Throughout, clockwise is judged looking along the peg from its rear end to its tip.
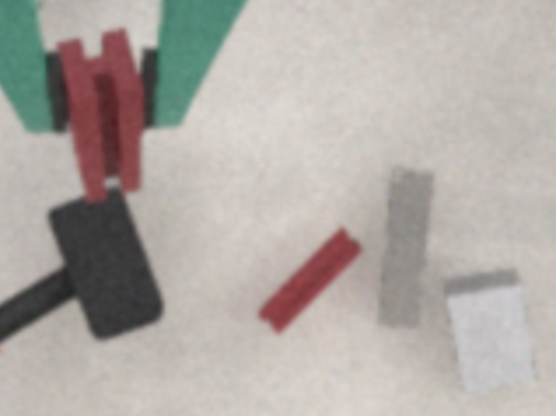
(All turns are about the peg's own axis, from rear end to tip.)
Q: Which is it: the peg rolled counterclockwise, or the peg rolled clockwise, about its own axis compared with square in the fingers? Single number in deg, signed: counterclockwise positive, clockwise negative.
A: 12
